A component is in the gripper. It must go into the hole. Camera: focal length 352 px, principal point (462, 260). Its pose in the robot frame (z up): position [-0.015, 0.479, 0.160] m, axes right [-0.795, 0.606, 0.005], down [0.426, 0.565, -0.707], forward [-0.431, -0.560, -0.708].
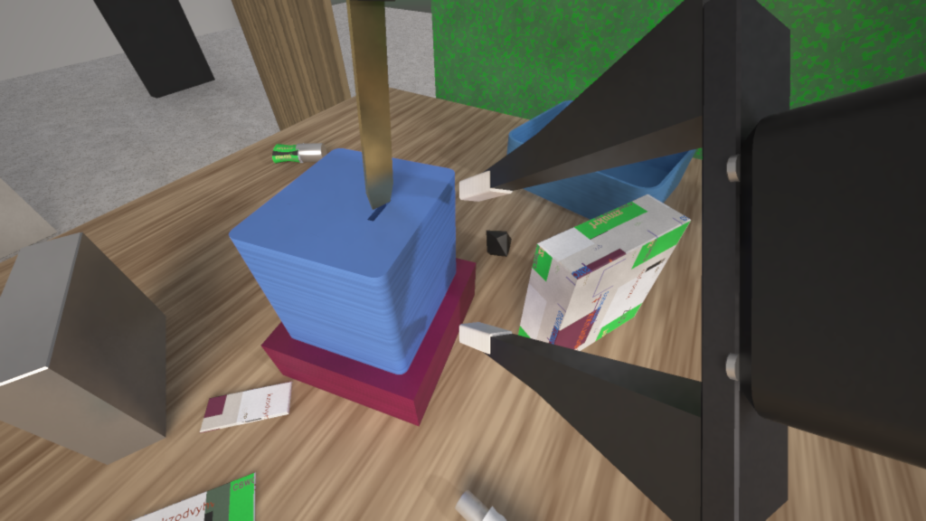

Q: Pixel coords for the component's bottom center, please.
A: (381, 205)

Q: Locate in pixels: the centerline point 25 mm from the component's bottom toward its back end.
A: (377, 147)

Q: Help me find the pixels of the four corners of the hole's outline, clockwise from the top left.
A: (385, 198), (391, 200), (373, 221), (366, 219)

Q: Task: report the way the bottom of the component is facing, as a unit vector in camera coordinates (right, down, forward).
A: [-0.08, 0.78, 0.63]

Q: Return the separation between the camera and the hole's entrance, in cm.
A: 15.2 cm

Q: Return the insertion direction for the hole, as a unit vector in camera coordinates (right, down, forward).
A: [-0.01, 0.71, 0.71]

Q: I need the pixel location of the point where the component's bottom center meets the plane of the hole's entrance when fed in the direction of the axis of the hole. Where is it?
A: (381, 206)

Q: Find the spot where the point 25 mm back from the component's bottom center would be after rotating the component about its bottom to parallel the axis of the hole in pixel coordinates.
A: (370, 149)

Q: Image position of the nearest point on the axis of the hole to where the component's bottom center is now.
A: (379, 208)

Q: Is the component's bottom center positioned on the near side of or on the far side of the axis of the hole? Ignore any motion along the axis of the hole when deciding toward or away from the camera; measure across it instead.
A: far side

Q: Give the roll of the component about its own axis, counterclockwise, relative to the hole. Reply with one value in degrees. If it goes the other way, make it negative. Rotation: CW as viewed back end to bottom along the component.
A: -17

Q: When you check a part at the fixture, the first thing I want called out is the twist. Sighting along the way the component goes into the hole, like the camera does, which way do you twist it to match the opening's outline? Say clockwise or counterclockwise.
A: counterclockwise

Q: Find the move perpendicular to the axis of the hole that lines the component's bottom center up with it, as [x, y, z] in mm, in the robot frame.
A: [1.7, 1.3, 0.0]

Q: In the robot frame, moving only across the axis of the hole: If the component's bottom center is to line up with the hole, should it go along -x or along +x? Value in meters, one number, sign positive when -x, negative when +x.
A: -0.002

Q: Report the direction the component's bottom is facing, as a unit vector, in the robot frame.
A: [0.12, 0.04, -0.99]

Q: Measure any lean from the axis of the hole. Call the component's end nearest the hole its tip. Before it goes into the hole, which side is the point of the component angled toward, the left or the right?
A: It's angled toward the left.

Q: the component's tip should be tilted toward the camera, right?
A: no

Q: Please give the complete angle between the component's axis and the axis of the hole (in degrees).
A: 7
